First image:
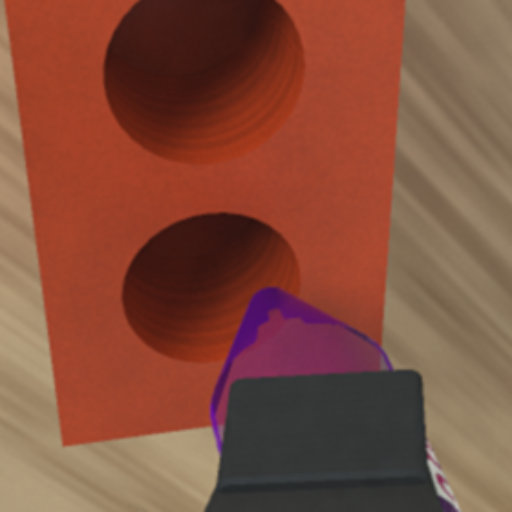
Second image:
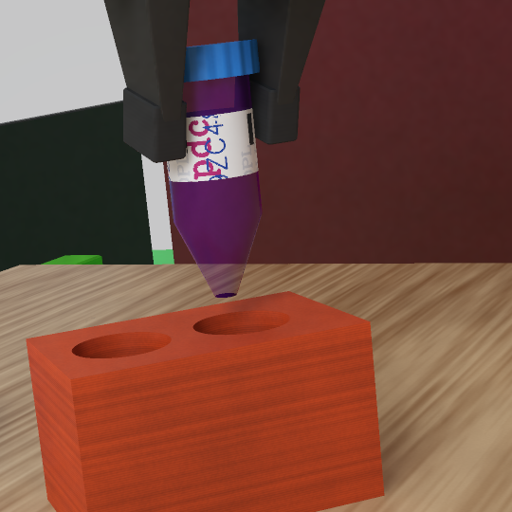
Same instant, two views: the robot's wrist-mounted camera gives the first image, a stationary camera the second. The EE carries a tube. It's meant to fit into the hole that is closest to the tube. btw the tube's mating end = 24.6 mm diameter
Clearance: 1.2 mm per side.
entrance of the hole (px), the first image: (212, 290)
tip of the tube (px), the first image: (269, 304)
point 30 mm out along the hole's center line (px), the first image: (250, 421)
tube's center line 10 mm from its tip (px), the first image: (284, 345)
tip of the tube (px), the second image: (225, 295)
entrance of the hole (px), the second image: (241, 322)
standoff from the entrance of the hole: 6.6 mm
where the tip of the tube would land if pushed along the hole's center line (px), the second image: (228, 318)
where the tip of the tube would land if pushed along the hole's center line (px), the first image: (261, 279)
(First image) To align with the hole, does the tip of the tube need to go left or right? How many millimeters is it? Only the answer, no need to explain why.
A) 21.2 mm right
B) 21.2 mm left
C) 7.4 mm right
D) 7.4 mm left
D
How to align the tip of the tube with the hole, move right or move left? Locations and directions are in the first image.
left
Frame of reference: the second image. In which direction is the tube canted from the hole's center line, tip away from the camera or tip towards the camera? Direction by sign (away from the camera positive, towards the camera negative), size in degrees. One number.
0
